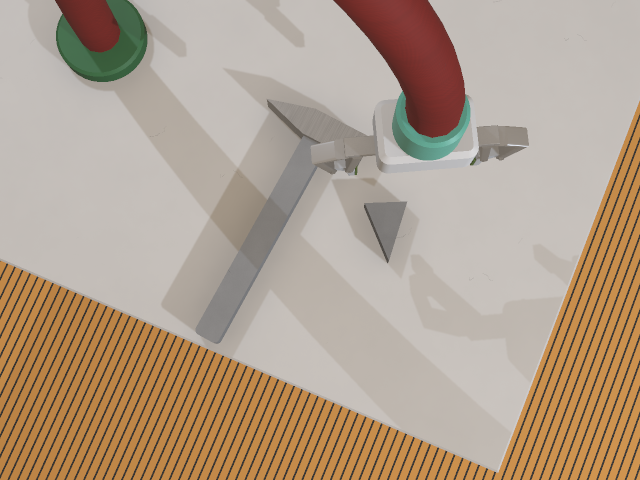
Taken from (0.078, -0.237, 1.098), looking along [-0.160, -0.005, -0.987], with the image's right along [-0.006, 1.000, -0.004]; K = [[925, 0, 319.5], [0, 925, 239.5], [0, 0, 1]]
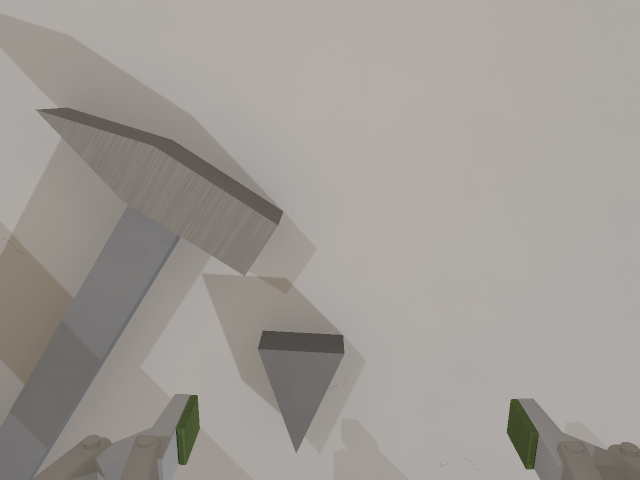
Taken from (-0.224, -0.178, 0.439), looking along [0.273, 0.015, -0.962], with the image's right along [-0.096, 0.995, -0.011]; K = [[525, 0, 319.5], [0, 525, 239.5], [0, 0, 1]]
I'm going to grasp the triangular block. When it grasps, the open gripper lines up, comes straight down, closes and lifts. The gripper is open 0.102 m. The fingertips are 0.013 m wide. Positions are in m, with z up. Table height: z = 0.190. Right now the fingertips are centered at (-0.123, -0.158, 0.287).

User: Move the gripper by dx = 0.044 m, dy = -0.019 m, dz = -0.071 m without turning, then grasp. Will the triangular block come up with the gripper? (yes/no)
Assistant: no
